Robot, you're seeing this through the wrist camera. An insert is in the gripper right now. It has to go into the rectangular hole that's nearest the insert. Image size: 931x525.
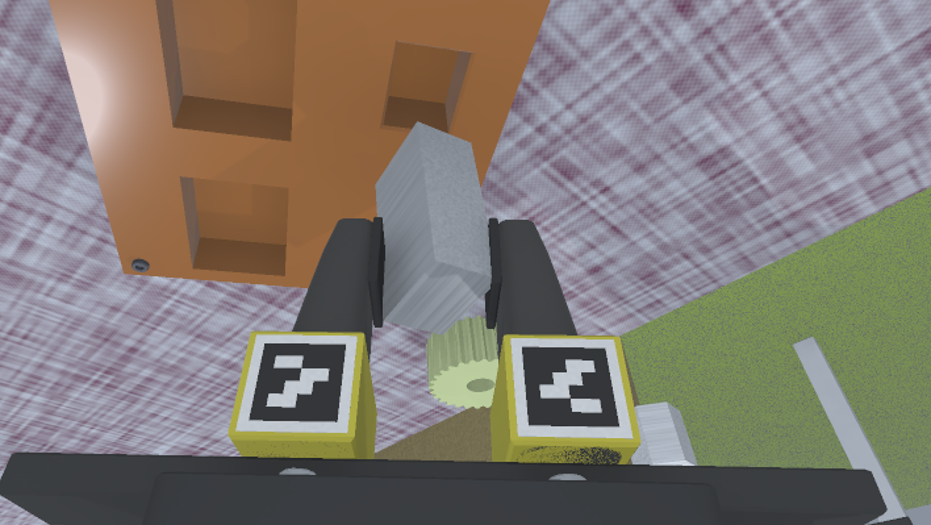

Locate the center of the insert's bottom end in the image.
(422, 164)

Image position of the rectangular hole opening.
(425, 92)

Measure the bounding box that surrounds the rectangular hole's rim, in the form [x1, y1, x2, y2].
[383, 43, 471, 135]

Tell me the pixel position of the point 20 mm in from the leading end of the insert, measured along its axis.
(430, 233)

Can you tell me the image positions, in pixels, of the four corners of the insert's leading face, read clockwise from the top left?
(417, 121), (471, 142), (426, 201), (375, 184)

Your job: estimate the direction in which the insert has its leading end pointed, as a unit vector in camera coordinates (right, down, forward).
[-0.08, -0.77, 0.63]

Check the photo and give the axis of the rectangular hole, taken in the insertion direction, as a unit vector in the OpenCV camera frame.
[-0.04, -0.78, 0.63]

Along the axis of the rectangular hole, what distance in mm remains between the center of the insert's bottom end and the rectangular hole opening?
15.1 mm

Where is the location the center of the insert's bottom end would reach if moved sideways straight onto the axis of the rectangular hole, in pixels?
(429, 136)

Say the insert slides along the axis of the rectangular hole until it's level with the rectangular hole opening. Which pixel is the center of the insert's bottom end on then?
(419, 119)

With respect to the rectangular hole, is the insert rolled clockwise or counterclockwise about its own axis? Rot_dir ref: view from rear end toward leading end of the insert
Clockwise

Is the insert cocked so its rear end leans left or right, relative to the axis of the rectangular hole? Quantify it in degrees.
2° right

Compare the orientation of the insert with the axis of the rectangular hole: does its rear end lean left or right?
Right

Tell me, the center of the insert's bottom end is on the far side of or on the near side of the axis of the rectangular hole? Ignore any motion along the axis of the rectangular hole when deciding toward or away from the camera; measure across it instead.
Far side

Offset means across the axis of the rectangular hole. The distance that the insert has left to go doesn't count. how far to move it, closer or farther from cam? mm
closer, 7.3 mm

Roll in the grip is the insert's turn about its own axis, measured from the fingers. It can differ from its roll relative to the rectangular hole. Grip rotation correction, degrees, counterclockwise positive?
+30°

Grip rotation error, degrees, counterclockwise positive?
-30°

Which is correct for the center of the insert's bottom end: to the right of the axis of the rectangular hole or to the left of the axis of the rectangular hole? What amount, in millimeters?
1.9 mm left

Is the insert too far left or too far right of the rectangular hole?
left
